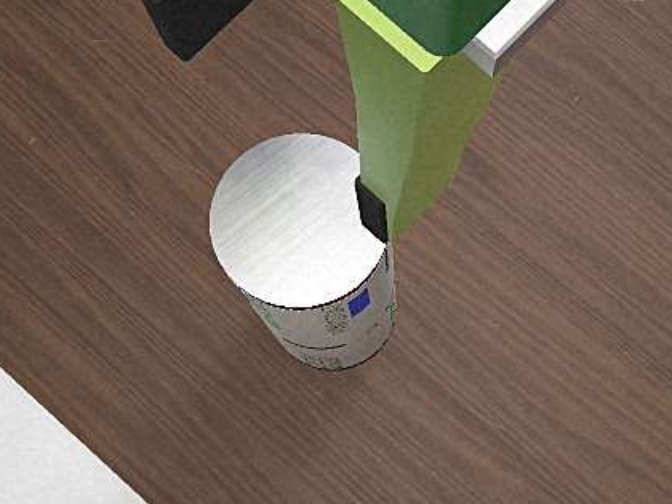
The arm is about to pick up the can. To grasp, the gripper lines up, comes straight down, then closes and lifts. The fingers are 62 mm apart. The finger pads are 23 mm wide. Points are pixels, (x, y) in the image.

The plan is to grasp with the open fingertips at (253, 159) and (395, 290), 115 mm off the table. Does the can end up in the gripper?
Yes
